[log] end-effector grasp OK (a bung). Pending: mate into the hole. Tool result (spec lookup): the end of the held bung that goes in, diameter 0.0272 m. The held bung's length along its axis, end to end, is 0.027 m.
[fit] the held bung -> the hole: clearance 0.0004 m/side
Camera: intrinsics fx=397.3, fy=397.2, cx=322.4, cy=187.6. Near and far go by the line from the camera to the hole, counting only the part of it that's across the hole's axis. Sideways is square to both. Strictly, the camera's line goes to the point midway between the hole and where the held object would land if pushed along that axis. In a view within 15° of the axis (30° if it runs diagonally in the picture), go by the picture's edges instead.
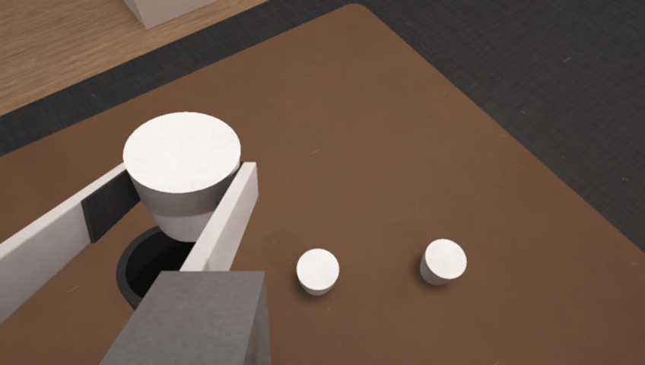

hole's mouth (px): (169, 262)
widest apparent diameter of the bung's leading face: 76 px
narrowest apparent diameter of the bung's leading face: 58 px
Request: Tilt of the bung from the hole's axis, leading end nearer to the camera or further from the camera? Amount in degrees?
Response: further, 2 degrees
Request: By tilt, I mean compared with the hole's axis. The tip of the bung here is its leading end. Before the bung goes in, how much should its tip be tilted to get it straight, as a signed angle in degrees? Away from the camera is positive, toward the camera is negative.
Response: -2°
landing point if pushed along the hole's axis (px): (206, 246)
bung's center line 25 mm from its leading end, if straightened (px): (177, 154)
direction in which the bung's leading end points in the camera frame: [-0.14, 0.63, 0.77]
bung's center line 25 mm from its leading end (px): (185, 155)
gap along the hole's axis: 21.7 mm
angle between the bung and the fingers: 61 degrees
